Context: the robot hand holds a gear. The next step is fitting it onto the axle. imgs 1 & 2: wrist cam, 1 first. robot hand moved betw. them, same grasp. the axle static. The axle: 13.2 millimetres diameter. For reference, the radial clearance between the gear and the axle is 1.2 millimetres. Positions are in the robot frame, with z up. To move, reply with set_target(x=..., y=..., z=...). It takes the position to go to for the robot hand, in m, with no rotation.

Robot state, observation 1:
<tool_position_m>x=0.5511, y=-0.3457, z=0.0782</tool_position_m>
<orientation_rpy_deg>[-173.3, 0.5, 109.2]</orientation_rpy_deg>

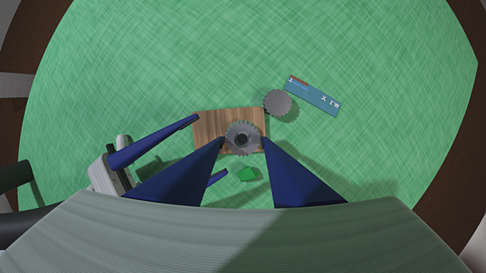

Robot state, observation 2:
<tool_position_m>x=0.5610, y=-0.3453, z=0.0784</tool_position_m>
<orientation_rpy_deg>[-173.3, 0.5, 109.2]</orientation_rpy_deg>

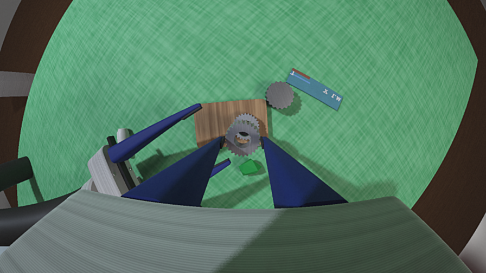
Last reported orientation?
[-173.3, 0.5, 109.2]
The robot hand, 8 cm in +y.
set_target(x=0.5610, y=-0.2653, z=0.0784)
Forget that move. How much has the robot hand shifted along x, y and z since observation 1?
x=0.0099, y=0.0004, z=0.0002
